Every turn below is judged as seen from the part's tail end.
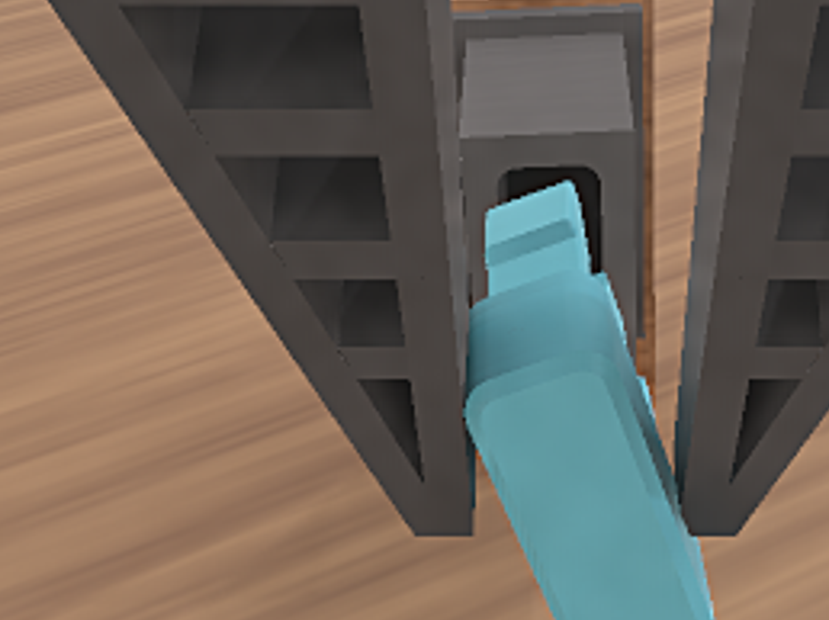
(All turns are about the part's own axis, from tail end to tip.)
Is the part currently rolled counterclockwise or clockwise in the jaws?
Counterclockwise
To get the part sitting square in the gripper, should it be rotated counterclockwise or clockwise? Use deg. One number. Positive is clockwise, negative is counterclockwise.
+19.8
